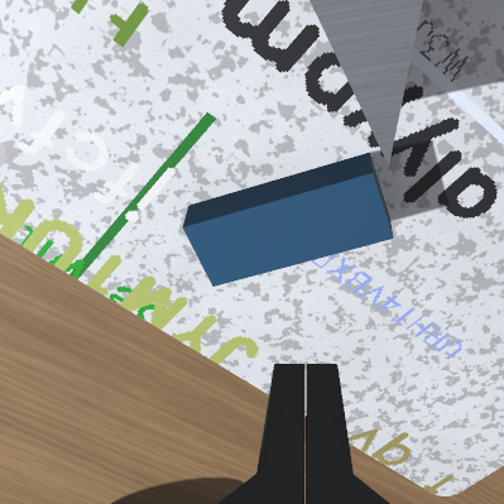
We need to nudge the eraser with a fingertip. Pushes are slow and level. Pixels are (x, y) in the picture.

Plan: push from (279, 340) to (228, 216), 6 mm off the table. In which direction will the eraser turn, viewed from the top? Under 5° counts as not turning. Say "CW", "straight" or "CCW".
CW
